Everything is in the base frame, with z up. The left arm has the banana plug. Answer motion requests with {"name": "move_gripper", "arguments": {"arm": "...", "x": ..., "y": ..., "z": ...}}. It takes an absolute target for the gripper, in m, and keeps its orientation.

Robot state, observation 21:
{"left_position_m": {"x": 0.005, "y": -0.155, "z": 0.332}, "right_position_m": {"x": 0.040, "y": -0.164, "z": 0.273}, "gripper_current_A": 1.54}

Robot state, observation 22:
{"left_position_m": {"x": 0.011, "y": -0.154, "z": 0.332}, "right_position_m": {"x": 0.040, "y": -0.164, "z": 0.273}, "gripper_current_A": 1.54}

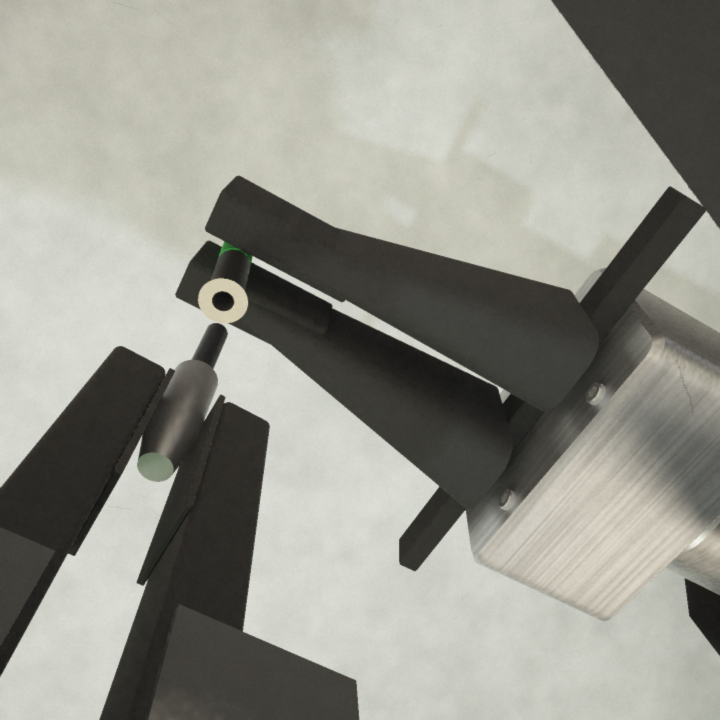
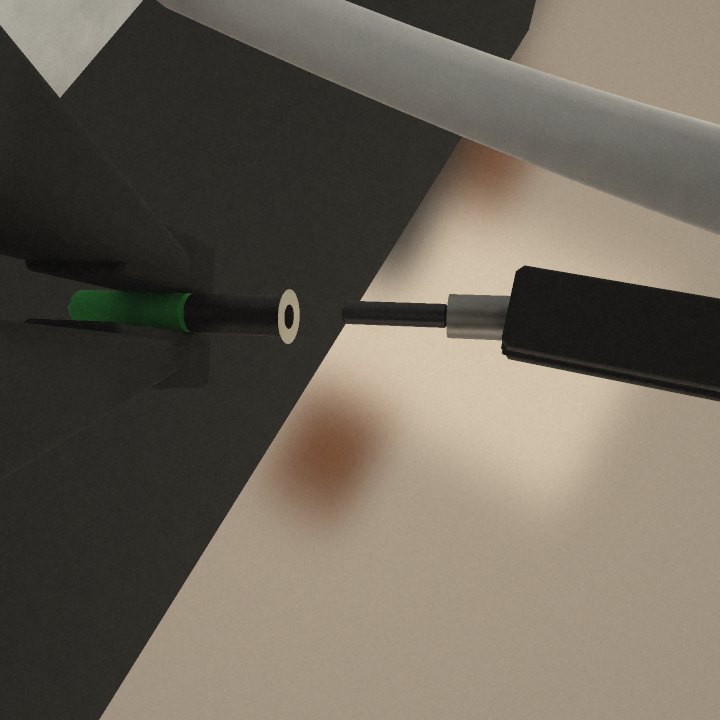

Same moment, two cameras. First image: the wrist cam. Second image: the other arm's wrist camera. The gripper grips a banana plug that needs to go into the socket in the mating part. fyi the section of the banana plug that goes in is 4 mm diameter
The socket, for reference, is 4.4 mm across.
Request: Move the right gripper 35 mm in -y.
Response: {"name": "move_gripper", "arguments": {"arm": "right", "x": 0.040, "y": -0.199, "z": 0.273}}

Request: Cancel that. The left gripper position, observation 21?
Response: {"x": 0.005, "y": -0.155, "z": 0.332}
